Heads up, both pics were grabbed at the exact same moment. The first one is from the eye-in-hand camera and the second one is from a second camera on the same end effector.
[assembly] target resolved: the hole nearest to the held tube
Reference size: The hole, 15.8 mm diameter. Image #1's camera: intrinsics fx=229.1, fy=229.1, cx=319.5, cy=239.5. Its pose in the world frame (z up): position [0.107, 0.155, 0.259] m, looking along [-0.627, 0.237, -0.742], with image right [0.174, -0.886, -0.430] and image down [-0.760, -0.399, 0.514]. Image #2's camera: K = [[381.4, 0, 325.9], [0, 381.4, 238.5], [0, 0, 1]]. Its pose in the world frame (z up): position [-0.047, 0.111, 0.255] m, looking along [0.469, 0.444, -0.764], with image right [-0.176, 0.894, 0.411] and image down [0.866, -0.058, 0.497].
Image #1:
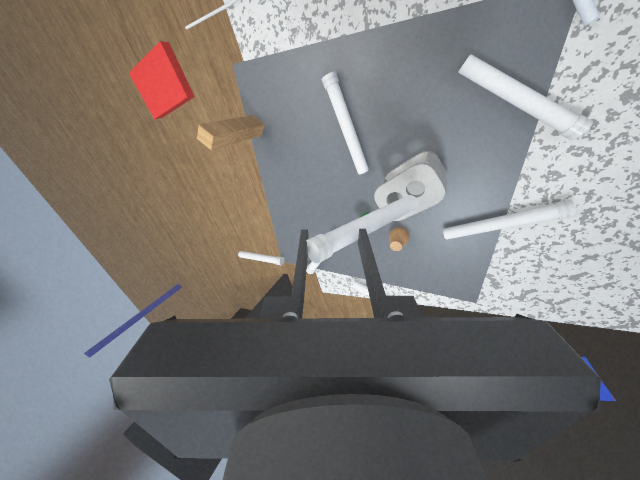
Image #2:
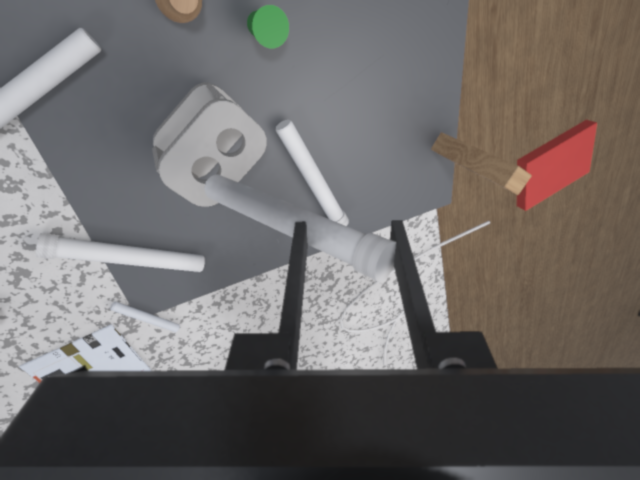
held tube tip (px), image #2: x=214, y=186
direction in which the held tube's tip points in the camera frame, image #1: [0.78, -0.37, 0.51]
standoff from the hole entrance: 25.5 mm
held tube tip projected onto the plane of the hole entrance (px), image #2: x=205, y=168
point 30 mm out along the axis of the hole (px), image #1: x=410, y=202
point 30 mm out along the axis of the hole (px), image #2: x=217, y=192
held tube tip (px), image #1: x=411, y=202
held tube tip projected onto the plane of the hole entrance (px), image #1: x=415, y=191
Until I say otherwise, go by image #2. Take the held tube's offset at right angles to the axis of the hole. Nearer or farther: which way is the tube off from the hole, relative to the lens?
Nearer
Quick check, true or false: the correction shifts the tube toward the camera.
False
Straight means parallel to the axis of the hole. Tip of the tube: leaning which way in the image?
Left
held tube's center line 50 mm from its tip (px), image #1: x=369, y=223
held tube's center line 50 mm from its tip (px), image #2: x=286, y=218
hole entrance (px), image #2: x=206, y=170
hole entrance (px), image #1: x=415, y=189
